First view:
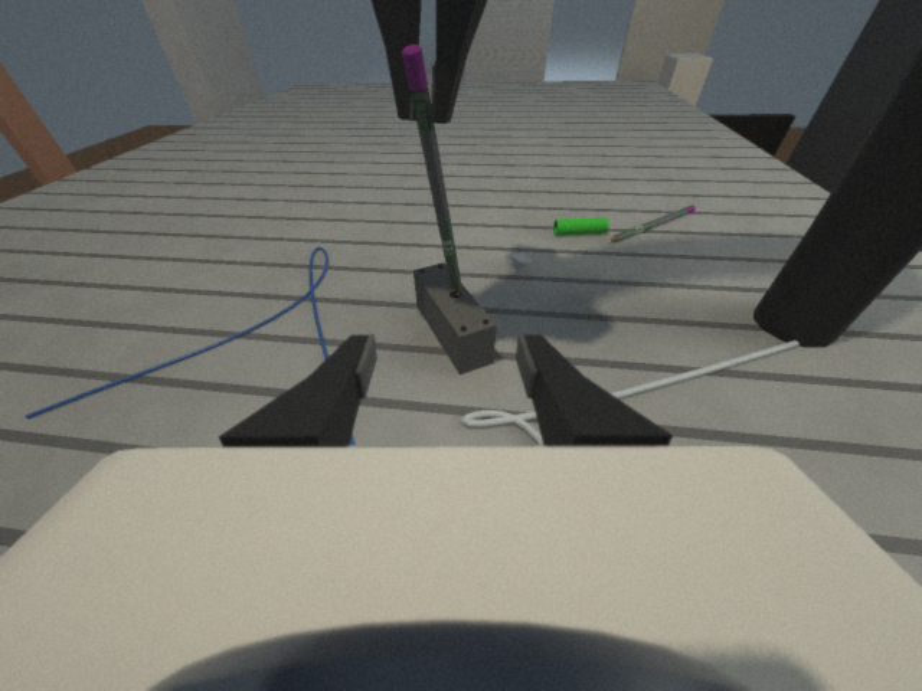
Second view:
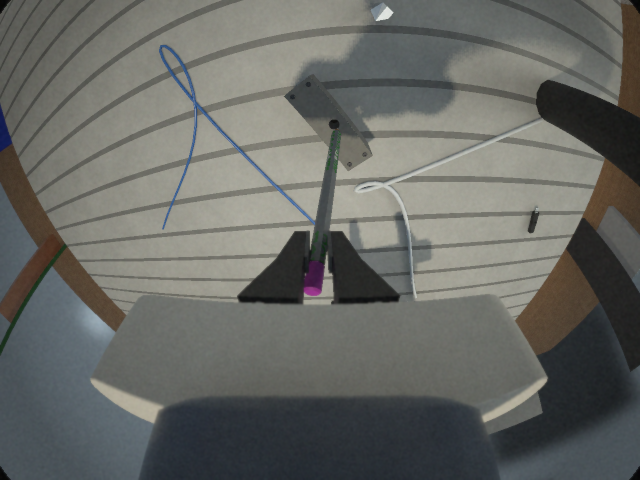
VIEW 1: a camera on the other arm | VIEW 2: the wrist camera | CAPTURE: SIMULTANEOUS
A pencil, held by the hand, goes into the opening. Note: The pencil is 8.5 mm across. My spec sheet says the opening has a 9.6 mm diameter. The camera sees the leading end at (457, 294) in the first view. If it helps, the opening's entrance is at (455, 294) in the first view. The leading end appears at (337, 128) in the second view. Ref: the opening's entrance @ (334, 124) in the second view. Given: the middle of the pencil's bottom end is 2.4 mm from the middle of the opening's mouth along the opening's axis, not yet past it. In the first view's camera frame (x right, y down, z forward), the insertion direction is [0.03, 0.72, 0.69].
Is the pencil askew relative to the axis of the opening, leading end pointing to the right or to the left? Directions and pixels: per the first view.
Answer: Right
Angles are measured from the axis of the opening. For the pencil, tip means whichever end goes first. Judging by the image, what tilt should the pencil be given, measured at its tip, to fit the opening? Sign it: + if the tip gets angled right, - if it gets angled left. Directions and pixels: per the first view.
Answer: -7°
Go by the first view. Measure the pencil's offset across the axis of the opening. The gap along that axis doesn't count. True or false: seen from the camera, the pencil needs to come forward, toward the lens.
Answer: False
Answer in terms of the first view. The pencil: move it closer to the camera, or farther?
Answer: Farther
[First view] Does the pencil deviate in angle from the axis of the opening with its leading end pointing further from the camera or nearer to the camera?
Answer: Further
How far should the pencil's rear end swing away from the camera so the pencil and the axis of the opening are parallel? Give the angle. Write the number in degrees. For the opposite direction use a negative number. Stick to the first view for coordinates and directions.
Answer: 11
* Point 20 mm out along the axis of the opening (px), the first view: (454, 271)
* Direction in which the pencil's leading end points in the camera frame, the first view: [0.15, 0.57, 0.81]
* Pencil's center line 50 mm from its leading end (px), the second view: (332, 160)
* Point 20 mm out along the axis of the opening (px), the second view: (334, 130)
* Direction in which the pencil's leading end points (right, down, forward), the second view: [0.12, -0.80, 0.59]
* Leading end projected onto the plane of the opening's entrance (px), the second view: (337, 127)
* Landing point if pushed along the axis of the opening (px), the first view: (457, 297)
